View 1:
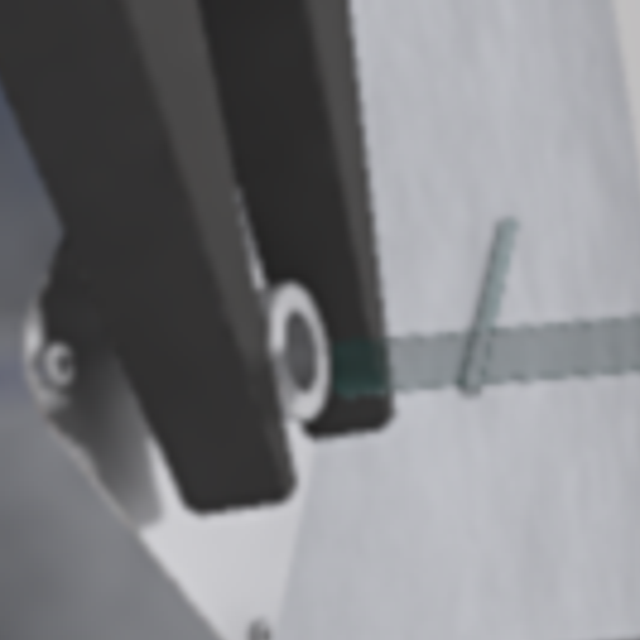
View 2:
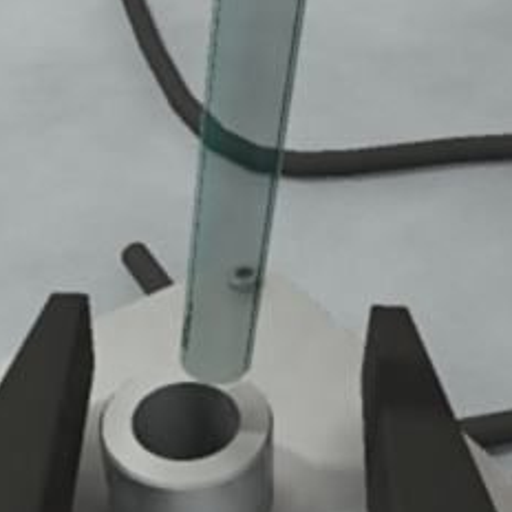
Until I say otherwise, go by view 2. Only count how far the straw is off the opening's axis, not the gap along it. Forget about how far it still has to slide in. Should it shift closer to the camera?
Yes

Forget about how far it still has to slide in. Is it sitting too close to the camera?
No

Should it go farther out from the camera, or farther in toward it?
Farther in toward the camera, 2.3 mm.

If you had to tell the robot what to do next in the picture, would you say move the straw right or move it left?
I'd say move it left.

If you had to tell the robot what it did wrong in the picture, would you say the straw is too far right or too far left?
I'd say it's too far right.

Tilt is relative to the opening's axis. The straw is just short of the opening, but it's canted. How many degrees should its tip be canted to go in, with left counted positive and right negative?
-7.2°
